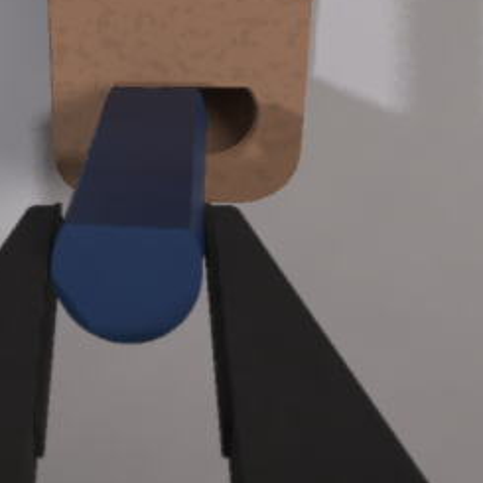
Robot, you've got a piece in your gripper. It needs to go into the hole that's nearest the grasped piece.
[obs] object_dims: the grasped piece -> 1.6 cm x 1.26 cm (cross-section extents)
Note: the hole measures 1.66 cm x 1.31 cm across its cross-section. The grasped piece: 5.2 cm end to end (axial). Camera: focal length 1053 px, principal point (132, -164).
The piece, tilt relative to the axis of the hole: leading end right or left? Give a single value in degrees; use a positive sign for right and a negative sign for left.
3
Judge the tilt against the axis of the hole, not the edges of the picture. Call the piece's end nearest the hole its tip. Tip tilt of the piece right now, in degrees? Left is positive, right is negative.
-3°
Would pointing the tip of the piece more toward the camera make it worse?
No
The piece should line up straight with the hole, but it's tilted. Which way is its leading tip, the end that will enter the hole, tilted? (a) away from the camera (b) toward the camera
a
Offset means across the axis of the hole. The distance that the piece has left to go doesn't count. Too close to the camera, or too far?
Too close.
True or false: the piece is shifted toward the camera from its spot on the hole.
True
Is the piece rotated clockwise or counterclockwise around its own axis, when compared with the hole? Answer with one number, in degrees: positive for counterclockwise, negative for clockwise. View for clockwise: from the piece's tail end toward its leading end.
0
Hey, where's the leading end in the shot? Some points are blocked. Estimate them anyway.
(154, 116)
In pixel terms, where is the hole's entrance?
(203, 115)
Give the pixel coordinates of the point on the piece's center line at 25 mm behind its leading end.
(144, 175)
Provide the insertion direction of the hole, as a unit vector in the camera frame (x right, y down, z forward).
[0.00, -0.37, 0.93]
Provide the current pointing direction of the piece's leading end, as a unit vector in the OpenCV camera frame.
[0.08, -0.04, 1.00]
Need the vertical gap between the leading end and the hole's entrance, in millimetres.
4.8
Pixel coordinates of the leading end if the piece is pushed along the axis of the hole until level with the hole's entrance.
(154, 97)
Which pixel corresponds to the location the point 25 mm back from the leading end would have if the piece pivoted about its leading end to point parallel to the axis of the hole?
(158, 233)
